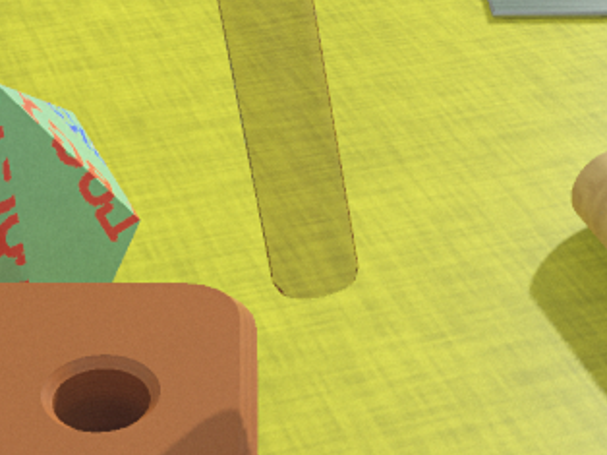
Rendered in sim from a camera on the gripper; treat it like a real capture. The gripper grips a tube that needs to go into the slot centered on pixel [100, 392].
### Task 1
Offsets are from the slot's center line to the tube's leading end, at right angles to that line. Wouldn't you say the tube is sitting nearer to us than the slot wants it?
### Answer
No

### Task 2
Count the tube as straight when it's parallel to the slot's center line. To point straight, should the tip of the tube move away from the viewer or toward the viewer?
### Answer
away

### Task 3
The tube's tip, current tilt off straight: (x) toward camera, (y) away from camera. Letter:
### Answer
x

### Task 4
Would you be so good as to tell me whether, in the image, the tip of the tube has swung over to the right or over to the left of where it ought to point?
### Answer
It has swung 10.5° over to the right.

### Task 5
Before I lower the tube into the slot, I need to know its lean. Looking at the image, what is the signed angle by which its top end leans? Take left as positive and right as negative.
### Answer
10.5°

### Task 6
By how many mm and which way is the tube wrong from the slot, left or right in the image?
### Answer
20 mm right

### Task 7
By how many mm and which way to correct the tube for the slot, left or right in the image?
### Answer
20 mm left

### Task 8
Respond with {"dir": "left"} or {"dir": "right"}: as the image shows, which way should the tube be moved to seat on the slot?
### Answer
{"dir": "left"}
